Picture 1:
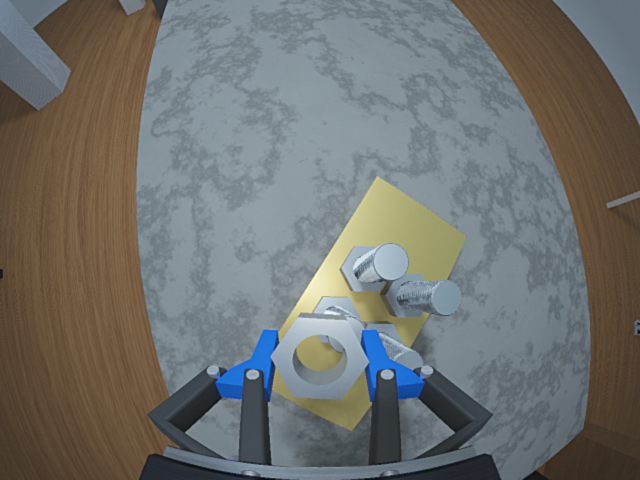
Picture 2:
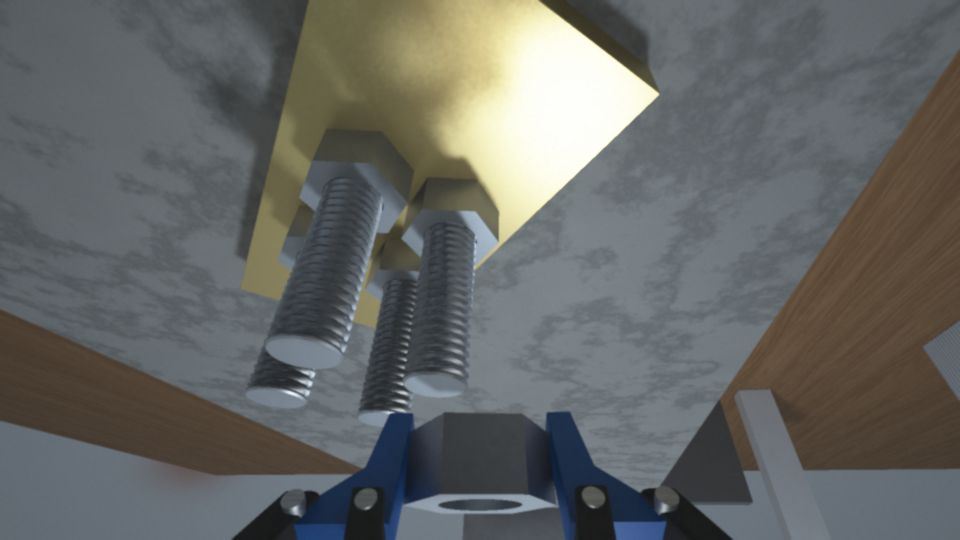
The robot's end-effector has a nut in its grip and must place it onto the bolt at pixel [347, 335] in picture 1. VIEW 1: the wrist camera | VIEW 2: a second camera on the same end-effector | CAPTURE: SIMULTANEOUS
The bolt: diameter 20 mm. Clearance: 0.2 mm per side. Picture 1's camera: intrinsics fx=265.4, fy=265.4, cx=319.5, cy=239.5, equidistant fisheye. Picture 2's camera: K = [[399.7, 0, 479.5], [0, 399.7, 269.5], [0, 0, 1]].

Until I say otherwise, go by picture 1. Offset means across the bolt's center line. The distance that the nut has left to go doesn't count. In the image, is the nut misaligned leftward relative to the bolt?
Yes
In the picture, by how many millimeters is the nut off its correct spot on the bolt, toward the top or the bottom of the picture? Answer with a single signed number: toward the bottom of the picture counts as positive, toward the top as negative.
+3.5 mm
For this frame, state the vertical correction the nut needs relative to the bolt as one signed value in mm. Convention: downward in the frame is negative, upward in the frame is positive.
+3.5 mm
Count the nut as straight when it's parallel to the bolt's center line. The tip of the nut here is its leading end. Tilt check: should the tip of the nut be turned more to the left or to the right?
left
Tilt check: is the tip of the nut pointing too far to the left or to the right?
right
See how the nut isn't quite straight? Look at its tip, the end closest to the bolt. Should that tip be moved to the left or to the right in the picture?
Left
